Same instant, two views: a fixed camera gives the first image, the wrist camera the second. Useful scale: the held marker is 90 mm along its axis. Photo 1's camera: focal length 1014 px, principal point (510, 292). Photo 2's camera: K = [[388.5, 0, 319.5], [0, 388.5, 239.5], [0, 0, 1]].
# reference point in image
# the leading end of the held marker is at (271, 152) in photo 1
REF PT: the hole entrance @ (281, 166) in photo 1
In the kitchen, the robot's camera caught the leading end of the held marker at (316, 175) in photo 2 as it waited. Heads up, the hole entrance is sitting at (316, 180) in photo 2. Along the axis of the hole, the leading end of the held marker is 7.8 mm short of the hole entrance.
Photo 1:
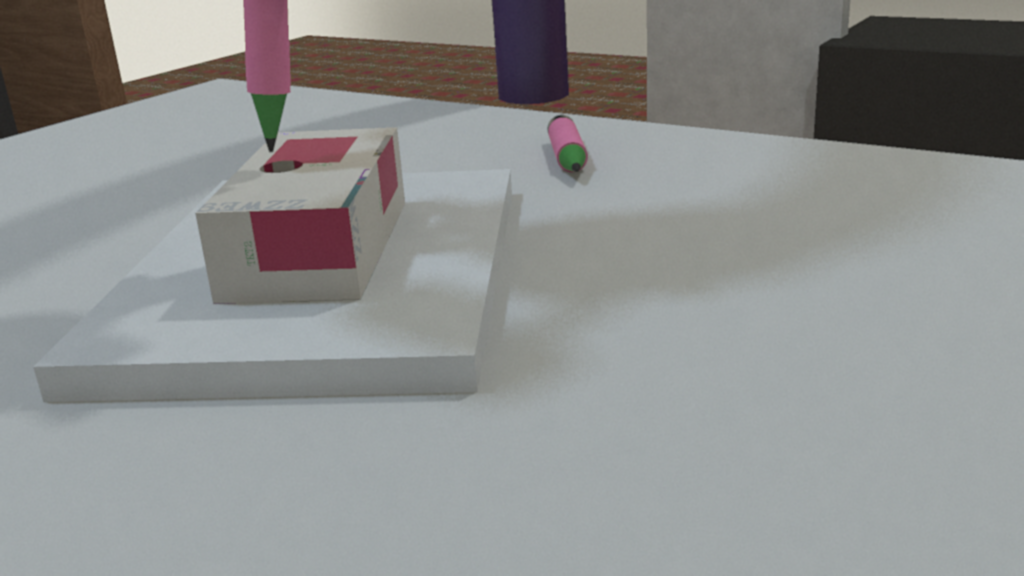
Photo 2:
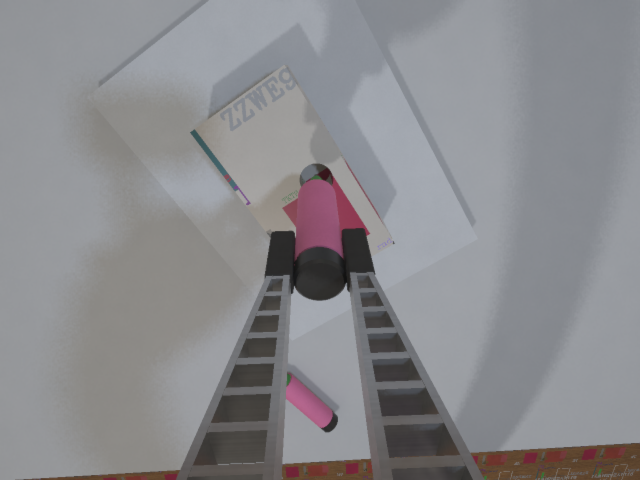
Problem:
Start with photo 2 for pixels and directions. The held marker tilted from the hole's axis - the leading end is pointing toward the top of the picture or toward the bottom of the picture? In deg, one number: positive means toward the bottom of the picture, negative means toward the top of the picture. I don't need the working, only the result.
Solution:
-8

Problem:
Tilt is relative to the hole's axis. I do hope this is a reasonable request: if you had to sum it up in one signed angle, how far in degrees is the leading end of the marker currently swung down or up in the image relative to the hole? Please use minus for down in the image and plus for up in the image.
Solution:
+8°
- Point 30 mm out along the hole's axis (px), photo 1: (270, 98)
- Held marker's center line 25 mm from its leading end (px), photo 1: (268, 93)

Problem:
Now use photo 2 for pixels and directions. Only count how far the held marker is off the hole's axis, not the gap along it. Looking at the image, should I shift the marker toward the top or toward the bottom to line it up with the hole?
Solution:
Shift it toward the bottom of the image.
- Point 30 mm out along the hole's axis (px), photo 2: (317, 196)
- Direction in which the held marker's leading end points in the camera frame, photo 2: [-0.02, -0.54, 0.84]
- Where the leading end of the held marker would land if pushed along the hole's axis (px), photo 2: (315, 172)
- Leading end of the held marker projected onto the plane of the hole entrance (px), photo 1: (273, 169)
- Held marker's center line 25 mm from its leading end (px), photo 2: (316, 196)
